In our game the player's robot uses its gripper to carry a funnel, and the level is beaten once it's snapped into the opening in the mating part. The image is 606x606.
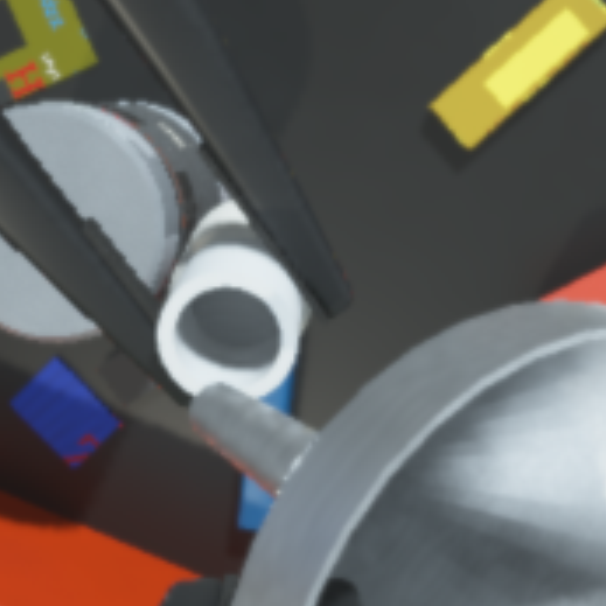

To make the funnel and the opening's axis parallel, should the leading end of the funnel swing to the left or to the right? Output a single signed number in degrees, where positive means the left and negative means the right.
-29.2
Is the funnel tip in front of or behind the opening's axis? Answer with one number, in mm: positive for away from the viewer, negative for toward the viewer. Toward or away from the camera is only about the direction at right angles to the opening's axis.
6
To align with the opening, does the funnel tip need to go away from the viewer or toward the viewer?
Toward
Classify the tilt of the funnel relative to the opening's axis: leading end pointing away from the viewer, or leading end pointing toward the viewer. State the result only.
Away
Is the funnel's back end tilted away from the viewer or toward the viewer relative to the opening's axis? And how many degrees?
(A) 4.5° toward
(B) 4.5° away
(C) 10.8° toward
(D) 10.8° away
C
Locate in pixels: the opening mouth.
(227, 338)
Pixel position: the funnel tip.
(216, 410)
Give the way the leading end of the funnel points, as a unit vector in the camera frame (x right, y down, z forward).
[-0.53, -0.24, 0.82]
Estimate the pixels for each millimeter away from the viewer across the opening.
6.3
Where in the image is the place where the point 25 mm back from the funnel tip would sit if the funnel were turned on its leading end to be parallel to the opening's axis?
(195, 481)
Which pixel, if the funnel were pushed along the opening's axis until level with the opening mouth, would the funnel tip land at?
(225, 377)
